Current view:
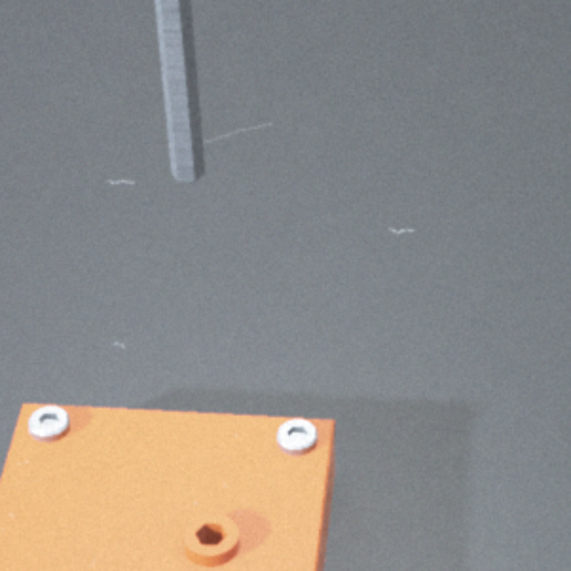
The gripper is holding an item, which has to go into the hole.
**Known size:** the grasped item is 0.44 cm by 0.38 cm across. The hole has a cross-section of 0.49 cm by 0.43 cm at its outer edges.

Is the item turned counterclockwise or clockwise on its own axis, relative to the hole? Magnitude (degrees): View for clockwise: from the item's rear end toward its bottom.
0°

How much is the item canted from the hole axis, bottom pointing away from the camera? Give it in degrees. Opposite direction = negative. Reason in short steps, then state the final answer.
Bottom at (188, 175)
20 mm back along its center line: (176, 42)
If it were straight, that would be at (180, 45)
The difference has a component of 3.2 px away from the camera
At about 4.62 px/mm, that's 3.2 / 4.62 = 0.7 mm
Its rear end leans asin(0.7 / 20) = 2° that way, so its bottom points toward the camera
So: -2

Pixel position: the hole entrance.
(211, 534)

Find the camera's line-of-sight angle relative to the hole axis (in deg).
42

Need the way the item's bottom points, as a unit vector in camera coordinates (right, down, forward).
[0.00, 0.79, 0.61]

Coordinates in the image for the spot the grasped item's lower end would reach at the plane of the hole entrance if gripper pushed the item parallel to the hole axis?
(211, 534)
